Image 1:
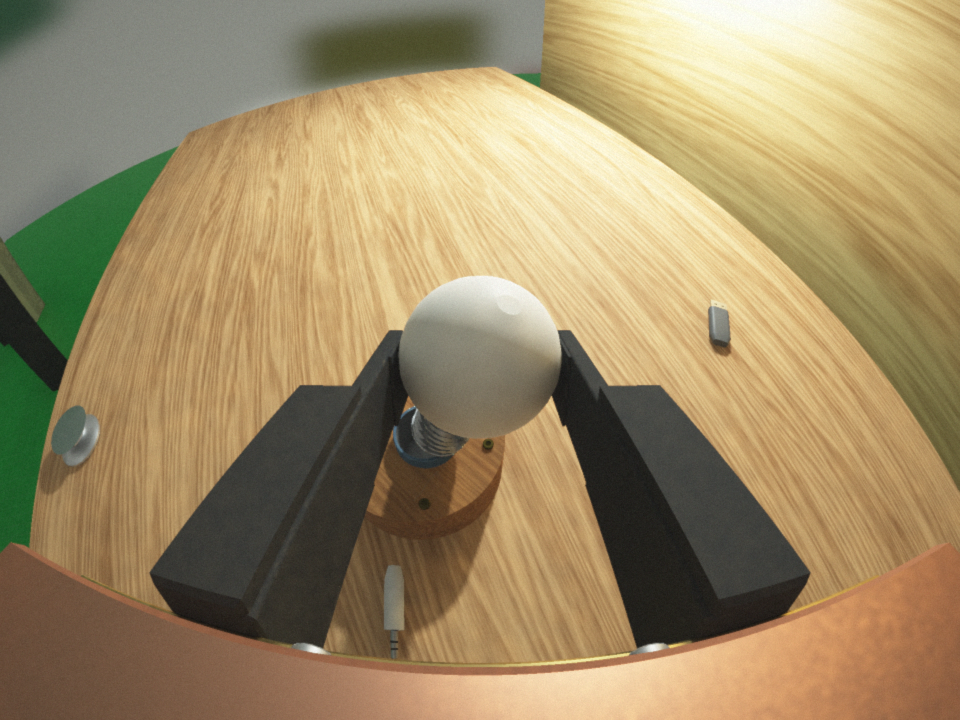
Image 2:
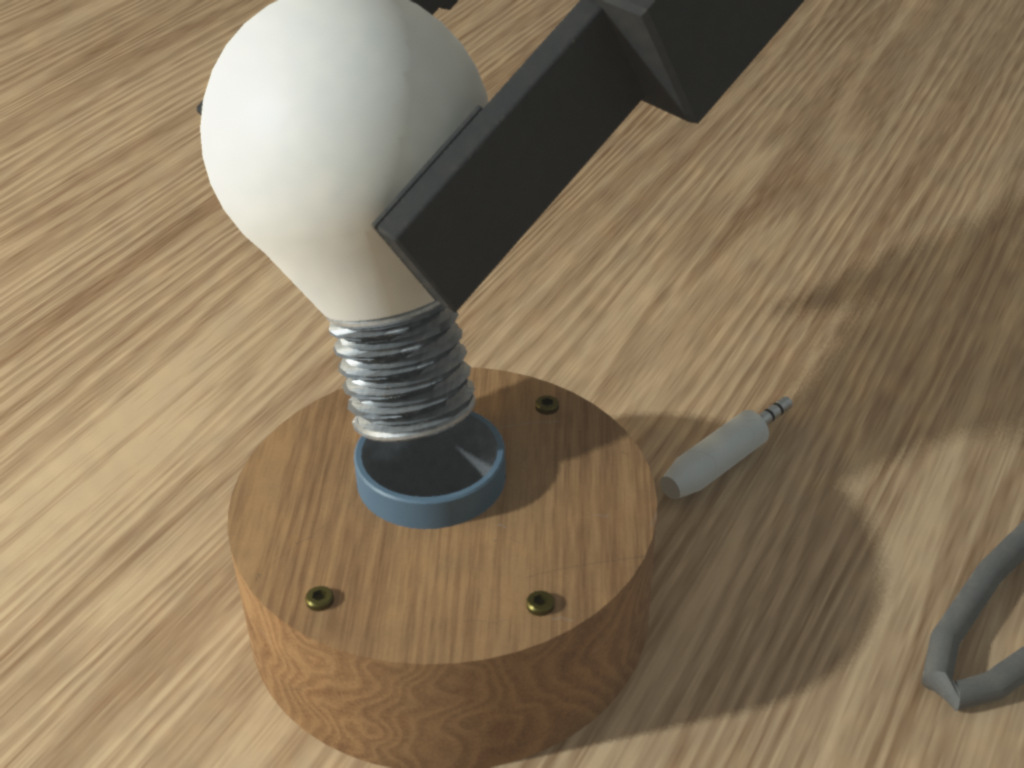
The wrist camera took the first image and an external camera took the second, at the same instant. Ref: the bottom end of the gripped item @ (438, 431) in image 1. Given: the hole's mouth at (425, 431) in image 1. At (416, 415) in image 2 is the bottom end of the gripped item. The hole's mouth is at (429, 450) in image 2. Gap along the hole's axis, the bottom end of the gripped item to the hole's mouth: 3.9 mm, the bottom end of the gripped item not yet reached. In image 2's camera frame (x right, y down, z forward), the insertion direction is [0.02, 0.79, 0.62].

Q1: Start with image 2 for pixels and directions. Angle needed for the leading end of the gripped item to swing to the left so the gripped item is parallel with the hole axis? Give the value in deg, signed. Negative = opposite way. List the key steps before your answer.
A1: Leading end at (416, 415)
50 mm back along its center line: (358, 176)
If it were straight, that would be at (398, 199)
The difference has a component of 39.7 px to the left
At about 5.49 px/mm, that's 39.7 / 5.49 = 7.2 mm
Its back end leans asin(7.2 / 50) = 8° that way, so its leading end points to the right
Answer: 8

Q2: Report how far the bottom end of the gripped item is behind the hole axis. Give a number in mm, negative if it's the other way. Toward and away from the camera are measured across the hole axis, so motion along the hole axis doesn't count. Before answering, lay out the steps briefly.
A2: Image 2: leading end at (416, 415), hole at (429, 450)
Image 1: leading end at (438, 431), hole at (425, 431)
Let g be the gap along the axis, d the offset away from image 2's camera, and s the offset to the right in image 2
s ≈ -2.2 mm
In image 2 it looks 7.2 mm out along the axis: 0.76 g + 0.66 d = 7.2
In image 1 it looks -1.2 mm out along the axis: 0.5 g - 0.66 d - 0.56 s = -1.2
Solving: g = 3.8 mm, d = 6.6 mm
Answer: 6.6

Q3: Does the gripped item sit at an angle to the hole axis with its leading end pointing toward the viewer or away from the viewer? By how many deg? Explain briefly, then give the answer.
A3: If it were straight, the gripped item would be seen about 51° from end-on
It's seen about 67° from end-on
Its back end leans 67 - 51 = 16° away from the viewer, so its leading end points toward the viewer
Answer: 16 degrees toward

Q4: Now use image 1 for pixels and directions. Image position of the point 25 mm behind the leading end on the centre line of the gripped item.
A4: (453, 404)

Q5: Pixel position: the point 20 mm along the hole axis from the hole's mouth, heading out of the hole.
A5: (420, 408)

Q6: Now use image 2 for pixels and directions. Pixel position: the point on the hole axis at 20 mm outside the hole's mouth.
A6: (423, 371)

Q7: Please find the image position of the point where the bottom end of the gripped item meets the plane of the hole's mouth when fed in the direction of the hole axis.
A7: (417, 430)

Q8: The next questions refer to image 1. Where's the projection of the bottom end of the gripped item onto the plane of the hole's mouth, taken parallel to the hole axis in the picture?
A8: (439, 435)
